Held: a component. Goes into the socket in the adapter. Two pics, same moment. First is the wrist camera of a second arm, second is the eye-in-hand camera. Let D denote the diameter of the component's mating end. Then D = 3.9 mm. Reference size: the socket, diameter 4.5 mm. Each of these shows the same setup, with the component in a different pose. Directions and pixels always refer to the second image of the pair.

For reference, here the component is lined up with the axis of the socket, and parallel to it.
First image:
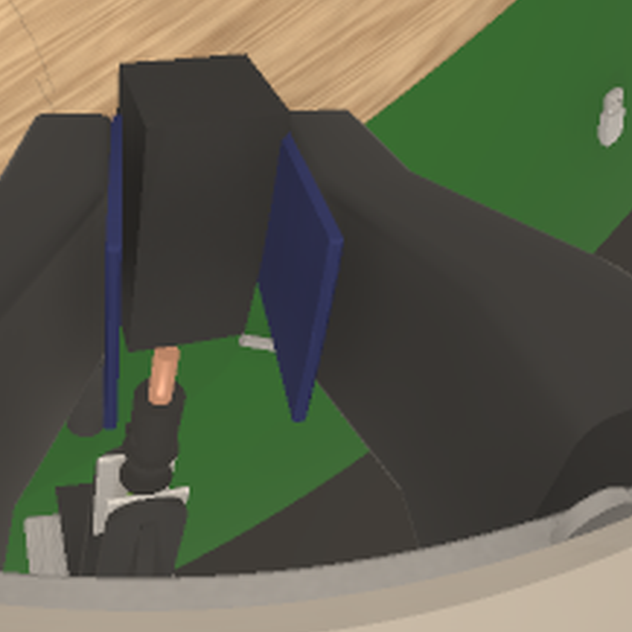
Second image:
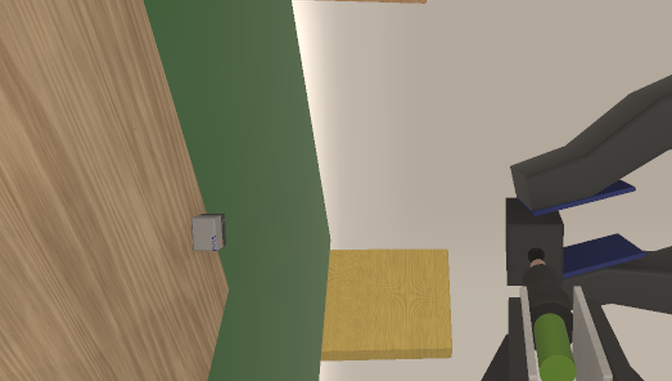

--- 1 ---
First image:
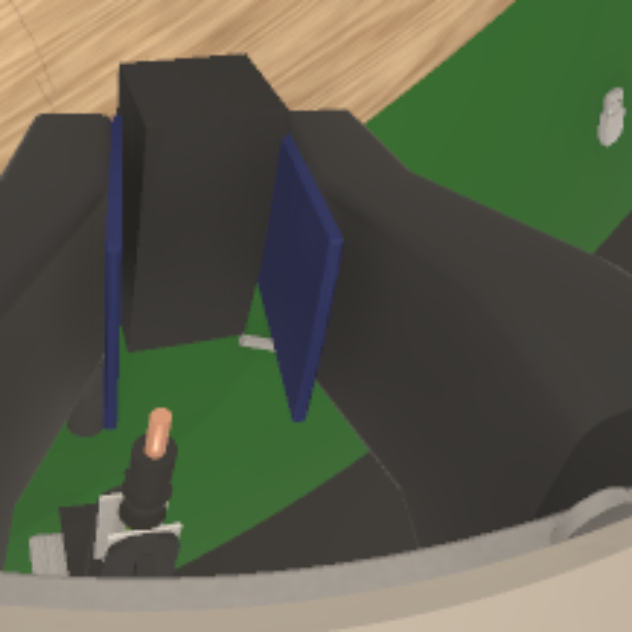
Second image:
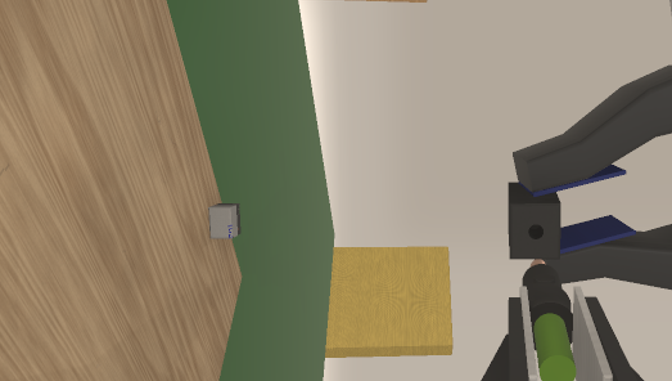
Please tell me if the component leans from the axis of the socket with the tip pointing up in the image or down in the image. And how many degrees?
0°
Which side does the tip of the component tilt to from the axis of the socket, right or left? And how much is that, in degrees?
0°
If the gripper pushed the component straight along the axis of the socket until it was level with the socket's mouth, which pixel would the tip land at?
(532, 236)
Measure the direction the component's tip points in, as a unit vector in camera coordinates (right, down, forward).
[0.01, -0.27, 0.96]
